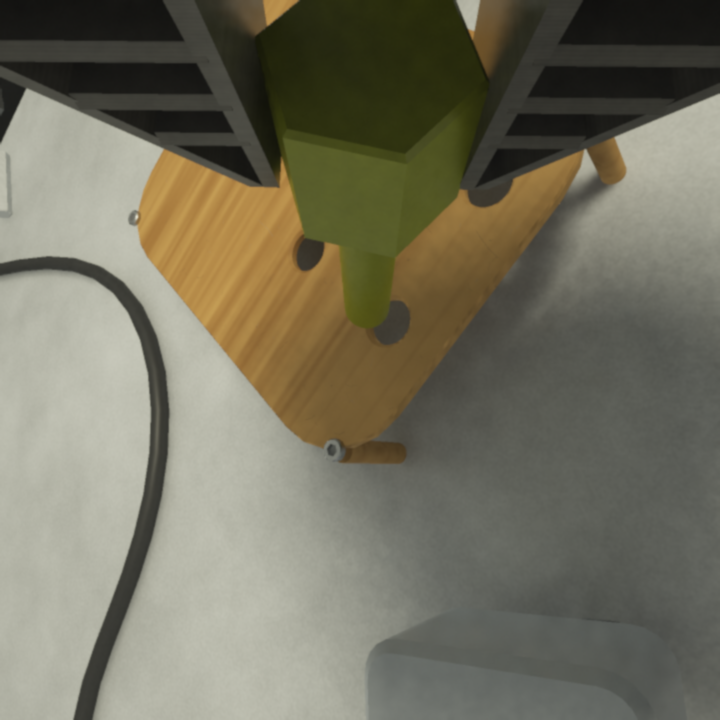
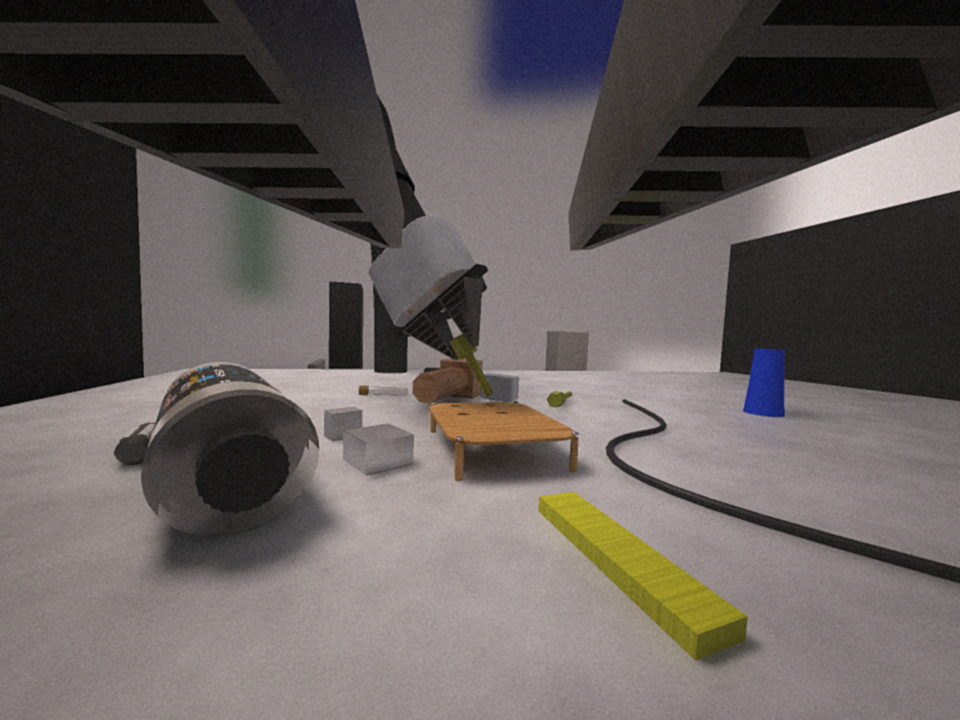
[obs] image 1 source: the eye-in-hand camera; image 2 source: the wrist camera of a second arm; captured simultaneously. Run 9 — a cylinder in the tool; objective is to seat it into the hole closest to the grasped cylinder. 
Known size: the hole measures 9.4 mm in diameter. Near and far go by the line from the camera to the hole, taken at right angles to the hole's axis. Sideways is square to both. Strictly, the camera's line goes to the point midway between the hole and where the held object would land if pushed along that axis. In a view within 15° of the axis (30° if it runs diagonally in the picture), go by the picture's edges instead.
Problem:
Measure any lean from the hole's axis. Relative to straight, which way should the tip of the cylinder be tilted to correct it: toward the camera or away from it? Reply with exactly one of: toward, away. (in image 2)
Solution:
away

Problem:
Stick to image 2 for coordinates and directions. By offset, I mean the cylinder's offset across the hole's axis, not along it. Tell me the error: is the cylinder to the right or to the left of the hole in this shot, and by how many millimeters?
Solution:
To the left, 1 millimeter

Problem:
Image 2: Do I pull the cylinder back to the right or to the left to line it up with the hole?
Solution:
right

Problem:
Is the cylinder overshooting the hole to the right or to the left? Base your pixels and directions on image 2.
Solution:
left

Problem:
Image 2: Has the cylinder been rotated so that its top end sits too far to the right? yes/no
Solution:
no

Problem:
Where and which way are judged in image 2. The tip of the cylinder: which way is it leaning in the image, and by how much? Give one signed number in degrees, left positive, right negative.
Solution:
-31°

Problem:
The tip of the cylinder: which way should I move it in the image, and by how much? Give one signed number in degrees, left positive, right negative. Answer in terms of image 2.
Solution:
31°
